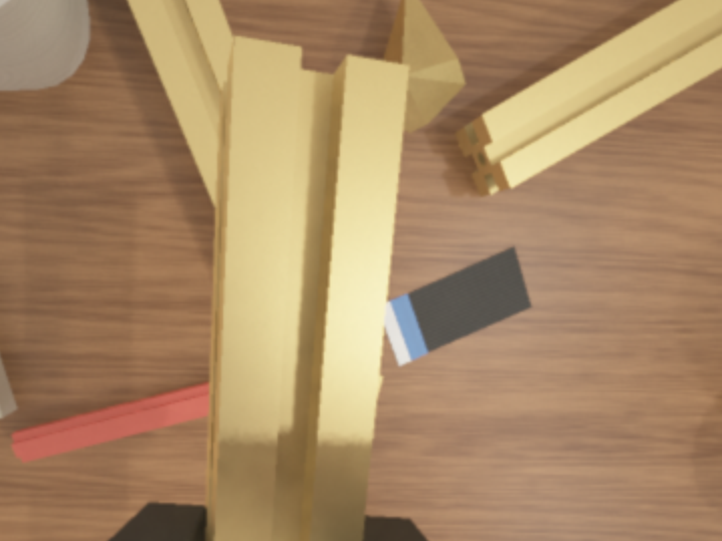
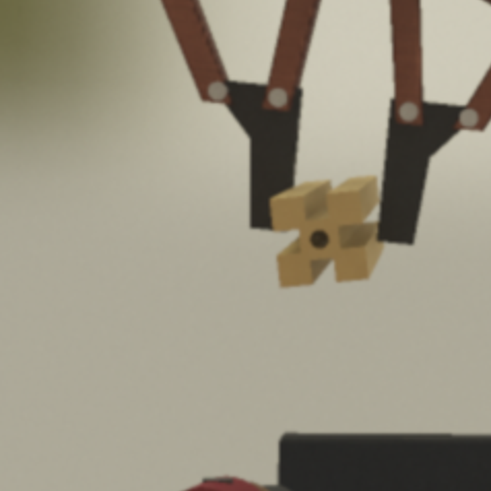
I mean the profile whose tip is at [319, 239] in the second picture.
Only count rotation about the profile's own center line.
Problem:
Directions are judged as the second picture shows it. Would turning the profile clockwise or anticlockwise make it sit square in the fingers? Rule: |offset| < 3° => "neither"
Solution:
Clockwise

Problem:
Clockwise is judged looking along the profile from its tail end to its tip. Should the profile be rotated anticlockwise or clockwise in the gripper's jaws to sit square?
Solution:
Anticlockwise
